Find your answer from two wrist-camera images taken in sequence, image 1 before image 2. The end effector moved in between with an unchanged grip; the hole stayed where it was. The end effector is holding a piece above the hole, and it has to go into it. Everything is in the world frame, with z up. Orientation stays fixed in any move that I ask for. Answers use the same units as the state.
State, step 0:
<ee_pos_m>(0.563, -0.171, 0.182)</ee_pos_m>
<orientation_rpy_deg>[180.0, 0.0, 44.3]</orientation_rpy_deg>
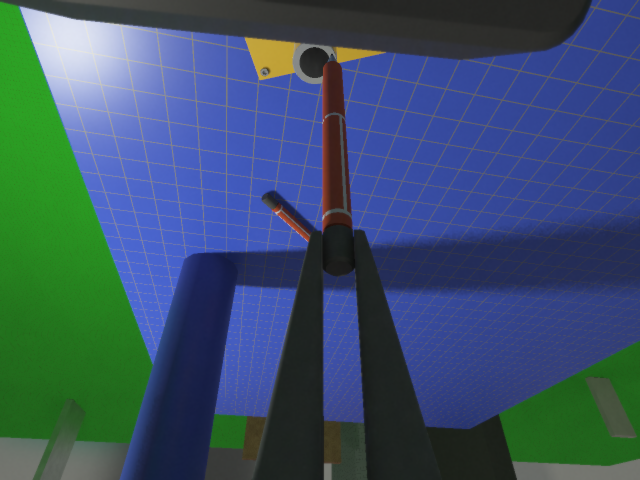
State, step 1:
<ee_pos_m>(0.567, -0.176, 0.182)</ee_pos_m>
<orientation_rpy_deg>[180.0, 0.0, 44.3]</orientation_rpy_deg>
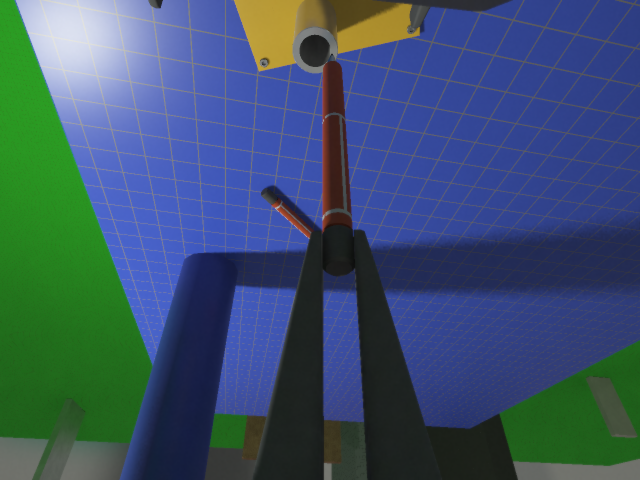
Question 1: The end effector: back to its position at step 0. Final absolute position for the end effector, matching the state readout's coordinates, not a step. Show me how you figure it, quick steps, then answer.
Now at (0.567, -0.176, 0.182)
Move by (-0.004, 0.005, 0.000)
x: 0.567 - 0.004 = 0.563
y: -0.176 + 0.005 = -0.171
z: 0.182 + 0.000 = 0.182
Answer: (0.563, -0.171, 0.182)

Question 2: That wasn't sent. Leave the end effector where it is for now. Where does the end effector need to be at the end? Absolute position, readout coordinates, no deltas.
(0.567, -0.176, 0.182)
